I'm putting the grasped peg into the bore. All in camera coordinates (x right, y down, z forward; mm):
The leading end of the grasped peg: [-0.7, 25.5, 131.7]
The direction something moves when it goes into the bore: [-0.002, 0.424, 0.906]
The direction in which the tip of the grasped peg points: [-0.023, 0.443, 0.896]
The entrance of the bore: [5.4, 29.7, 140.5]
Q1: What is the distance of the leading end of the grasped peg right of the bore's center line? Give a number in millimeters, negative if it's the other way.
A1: -6.2
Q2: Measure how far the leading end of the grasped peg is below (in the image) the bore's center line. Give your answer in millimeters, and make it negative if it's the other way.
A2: 0.0
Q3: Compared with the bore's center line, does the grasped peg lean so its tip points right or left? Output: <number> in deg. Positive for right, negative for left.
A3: -1
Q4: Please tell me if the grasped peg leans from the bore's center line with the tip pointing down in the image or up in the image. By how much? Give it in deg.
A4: Down, 1°
